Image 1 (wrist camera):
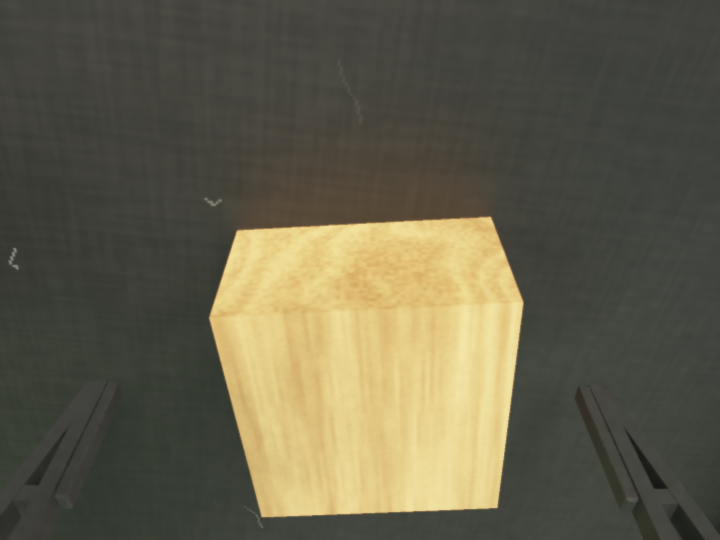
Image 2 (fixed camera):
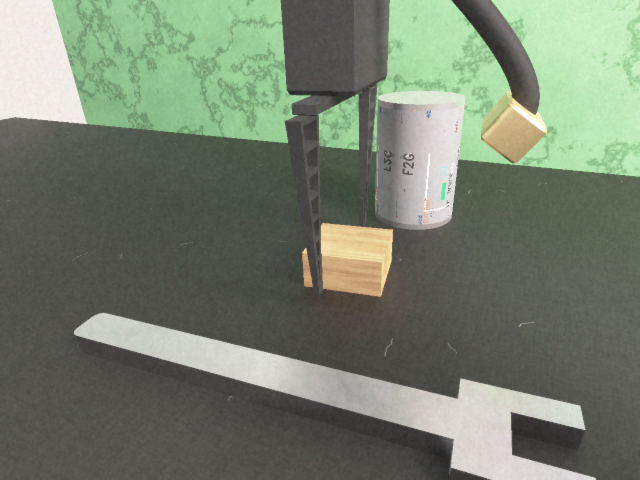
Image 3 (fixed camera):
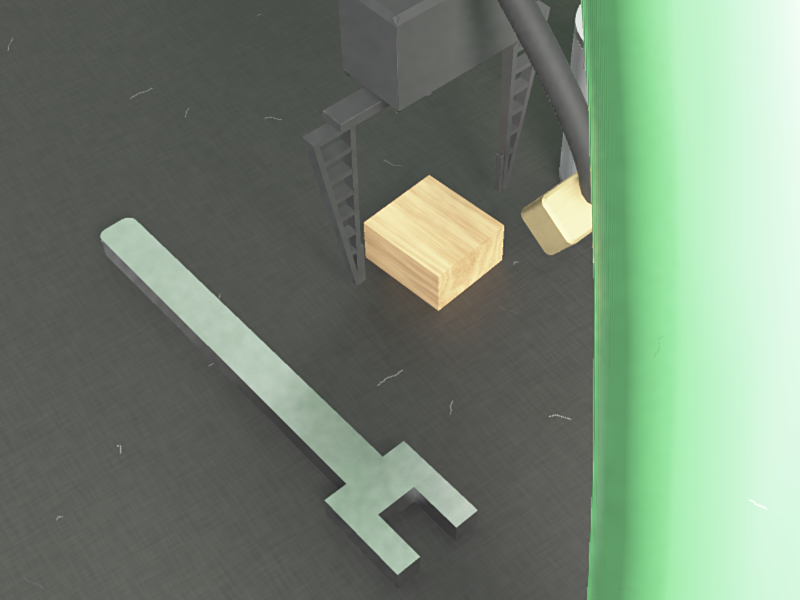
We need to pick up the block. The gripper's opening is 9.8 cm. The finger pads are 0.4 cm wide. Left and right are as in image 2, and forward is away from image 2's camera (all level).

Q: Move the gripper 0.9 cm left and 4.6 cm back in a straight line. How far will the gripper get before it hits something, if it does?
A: About 2.9 cm
